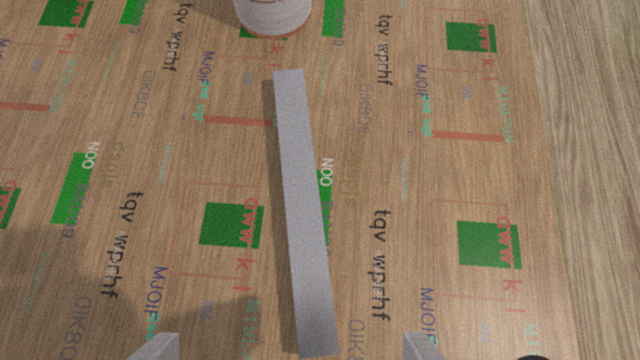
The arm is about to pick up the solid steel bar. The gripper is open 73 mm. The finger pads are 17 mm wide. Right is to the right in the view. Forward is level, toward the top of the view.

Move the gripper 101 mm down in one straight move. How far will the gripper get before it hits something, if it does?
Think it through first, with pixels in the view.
Path of the gripper's tip: [290, 357] to [304, 334]
Height above the table: 113 mm to 12 mm
Nothing is in the way.
Answer: All the way
